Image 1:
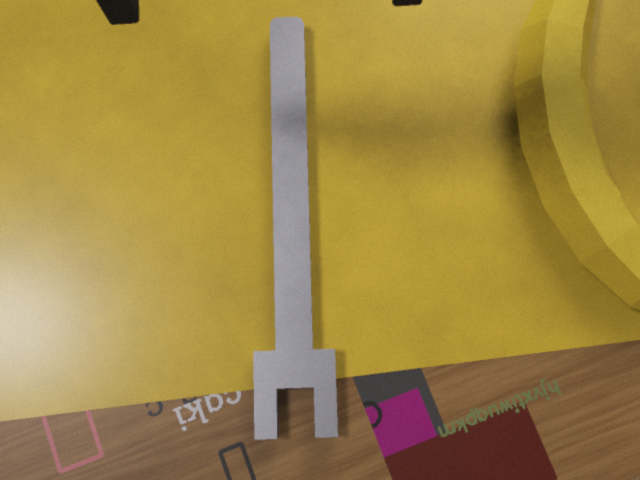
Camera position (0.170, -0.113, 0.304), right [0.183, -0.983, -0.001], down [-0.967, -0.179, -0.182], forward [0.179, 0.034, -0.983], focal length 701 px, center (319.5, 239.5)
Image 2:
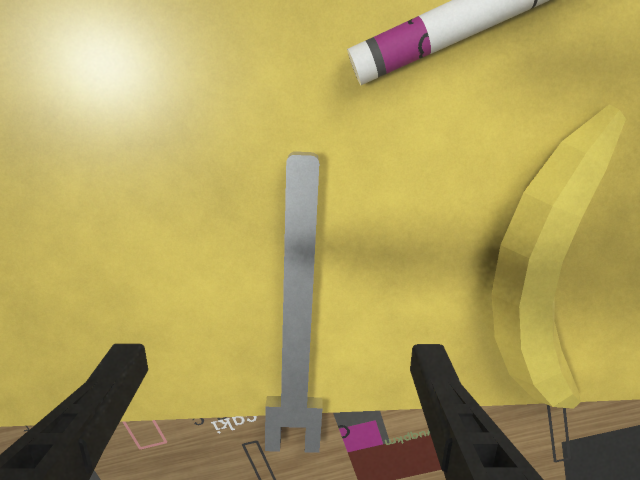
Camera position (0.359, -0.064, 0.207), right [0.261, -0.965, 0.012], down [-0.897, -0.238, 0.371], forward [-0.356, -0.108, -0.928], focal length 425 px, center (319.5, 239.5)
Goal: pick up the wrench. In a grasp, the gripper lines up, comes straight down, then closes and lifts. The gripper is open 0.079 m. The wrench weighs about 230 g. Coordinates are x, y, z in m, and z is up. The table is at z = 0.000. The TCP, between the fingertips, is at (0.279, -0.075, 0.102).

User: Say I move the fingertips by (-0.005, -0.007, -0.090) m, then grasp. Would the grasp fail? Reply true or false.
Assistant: true

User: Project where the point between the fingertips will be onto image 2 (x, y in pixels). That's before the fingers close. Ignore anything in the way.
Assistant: (304, 256)

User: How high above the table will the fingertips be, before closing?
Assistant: 0.012 m
